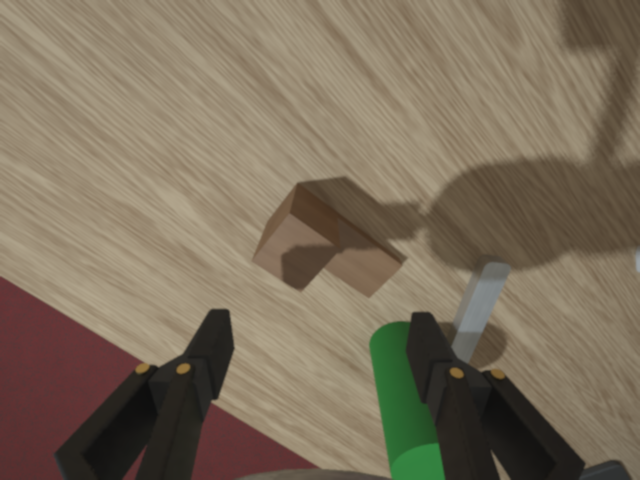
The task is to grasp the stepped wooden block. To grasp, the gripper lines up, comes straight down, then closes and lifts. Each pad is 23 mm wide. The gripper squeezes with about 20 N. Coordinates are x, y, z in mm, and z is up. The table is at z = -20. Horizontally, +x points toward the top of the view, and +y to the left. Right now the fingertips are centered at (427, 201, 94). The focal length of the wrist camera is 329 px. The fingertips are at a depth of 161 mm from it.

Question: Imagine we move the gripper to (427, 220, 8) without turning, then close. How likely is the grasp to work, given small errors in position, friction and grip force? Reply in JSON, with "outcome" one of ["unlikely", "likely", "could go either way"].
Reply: {"outcome": "could go either way"}

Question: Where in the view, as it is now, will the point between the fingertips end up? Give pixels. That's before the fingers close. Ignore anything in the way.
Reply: (294, 249)

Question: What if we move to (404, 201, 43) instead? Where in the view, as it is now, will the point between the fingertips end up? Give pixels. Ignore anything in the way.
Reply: (321, 305)

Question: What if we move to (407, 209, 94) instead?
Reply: (304, 361)

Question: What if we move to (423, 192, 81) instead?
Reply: (336, 319)

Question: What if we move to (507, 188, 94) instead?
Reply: (354, 171)

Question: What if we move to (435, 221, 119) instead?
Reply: (269, 358)

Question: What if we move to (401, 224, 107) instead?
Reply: (272, 391)

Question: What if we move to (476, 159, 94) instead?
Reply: (417, 243)

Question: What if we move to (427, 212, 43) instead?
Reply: (302, 275)
